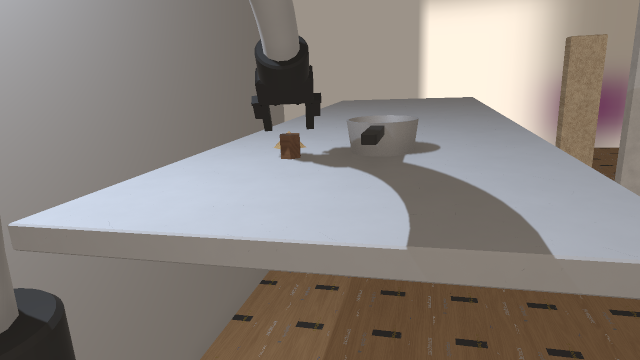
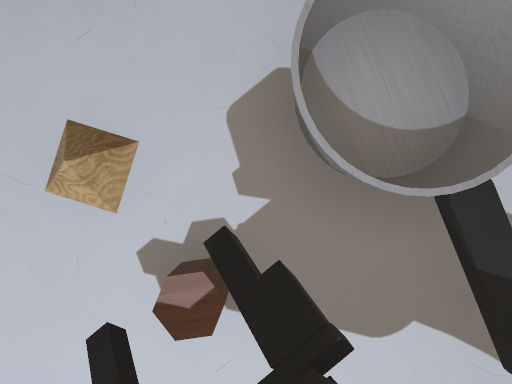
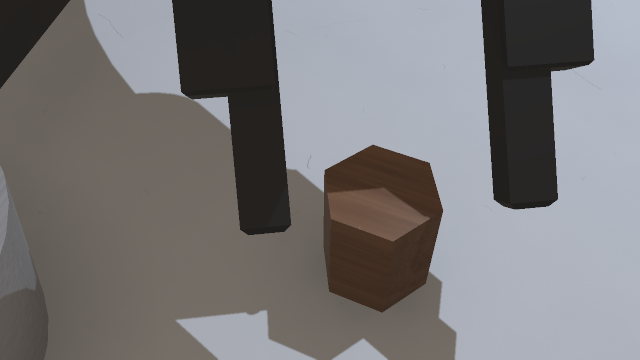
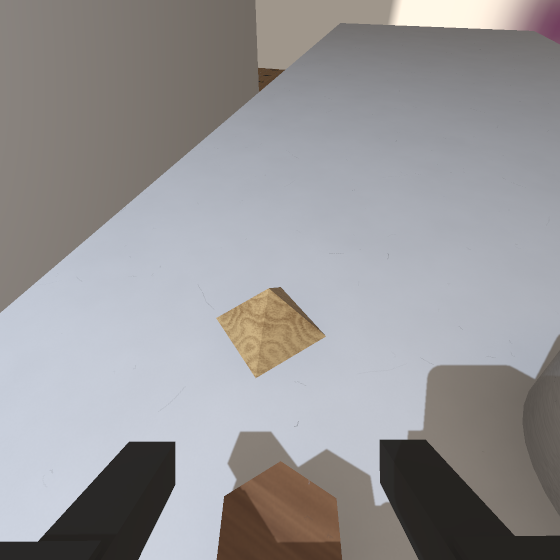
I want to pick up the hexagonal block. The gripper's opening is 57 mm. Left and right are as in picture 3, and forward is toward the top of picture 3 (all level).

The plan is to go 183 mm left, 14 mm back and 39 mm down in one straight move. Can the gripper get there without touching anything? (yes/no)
no
